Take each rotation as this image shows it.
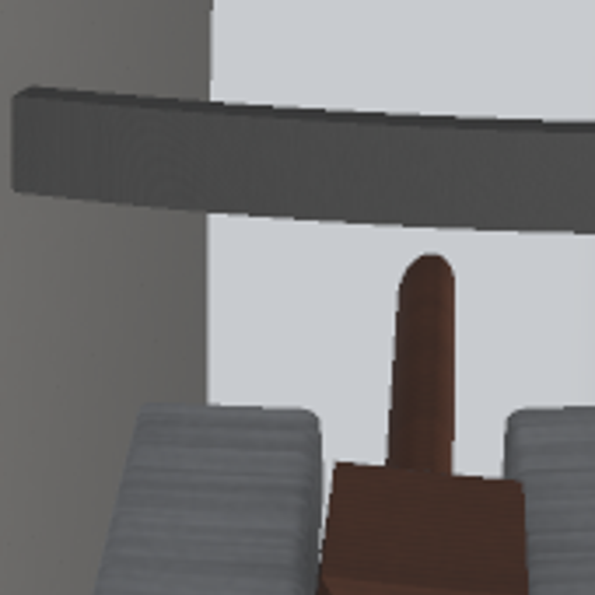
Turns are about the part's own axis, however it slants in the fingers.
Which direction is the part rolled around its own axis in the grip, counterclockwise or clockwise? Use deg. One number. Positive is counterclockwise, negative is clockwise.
-8
